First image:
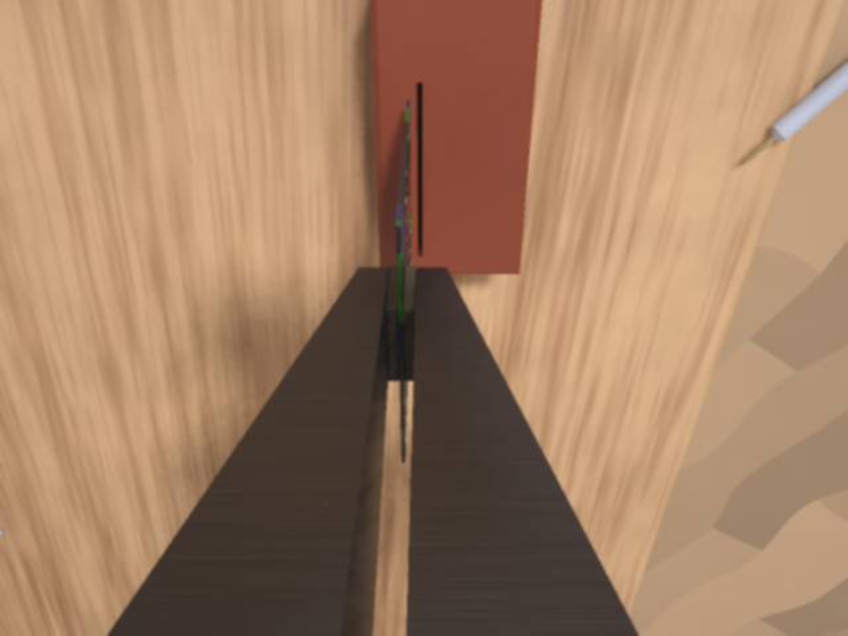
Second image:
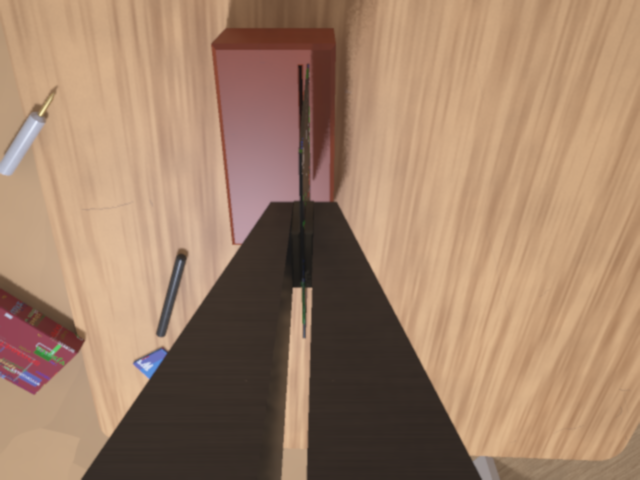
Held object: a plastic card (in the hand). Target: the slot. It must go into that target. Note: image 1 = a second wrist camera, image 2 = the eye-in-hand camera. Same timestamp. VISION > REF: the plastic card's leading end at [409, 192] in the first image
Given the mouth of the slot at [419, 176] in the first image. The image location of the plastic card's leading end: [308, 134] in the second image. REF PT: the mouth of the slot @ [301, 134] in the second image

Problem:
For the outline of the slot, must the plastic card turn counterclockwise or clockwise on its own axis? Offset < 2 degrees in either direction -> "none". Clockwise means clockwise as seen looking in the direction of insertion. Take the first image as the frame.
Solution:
none
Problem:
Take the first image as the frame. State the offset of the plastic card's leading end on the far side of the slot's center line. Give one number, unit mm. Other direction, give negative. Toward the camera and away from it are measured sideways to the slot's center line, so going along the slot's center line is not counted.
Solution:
2.7
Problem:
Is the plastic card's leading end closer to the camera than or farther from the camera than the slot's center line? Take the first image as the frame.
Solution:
Farther
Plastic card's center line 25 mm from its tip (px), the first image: [407, 226]
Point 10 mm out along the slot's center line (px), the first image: [419, 188]
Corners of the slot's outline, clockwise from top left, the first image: [416, 85], [422, 85], [422, 255], [417, 255]
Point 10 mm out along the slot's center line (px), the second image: [300, 143]
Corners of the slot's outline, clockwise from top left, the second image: [298, 66], [302, 66], [304, 194], [300, 194]
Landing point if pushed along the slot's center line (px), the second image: [309, 128]
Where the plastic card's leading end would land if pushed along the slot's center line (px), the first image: [409, 184]
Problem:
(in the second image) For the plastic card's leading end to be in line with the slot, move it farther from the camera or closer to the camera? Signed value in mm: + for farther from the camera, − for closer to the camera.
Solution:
2.8
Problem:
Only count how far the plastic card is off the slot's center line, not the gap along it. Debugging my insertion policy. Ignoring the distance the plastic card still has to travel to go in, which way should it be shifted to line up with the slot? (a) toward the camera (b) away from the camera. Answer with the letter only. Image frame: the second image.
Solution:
b
